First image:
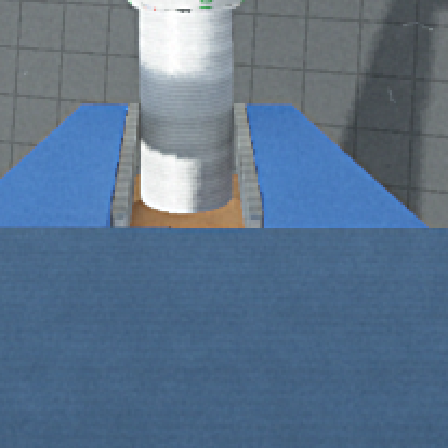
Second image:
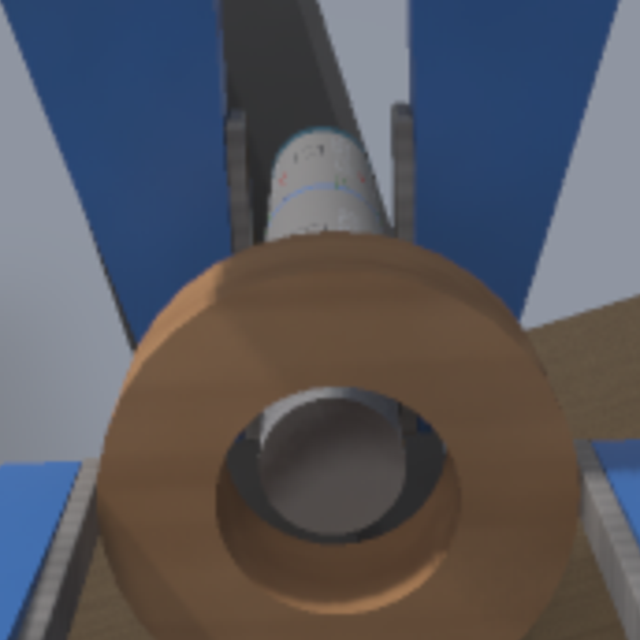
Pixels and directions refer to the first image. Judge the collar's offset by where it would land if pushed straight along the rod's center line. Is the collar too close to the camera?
Yes.
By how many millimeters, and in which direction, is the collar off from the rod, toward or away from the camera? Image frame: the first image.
3.5 mm toward the camera
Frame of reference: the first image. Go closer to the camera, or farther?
Farther.
